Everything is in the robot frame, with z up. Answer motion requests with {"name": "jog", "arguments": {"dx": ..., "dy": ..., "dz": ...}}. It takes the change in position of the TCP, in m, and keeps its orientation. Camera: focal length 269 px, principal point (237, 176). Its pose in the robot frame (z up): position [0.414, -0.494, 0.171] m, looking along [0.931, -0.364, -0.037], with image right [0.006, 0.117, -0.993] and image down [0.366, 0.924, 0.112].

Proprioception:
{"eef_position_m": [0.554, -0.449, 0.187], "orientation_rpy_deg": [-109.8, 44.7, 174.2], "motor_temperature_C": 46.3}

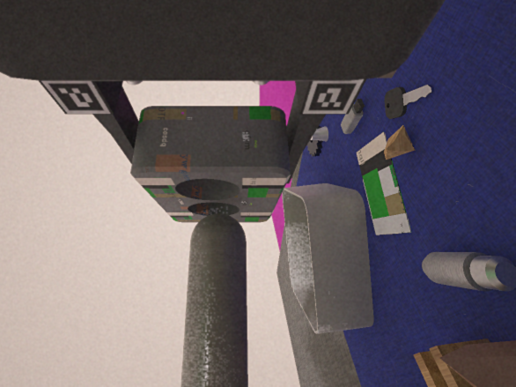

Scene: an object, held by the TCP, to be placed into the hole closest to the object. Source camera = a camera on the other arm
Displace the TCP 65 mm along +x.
{"name": "jog", "arguments": {"dx": 0.065, "dy": 0.000, "dz": 0.000}}
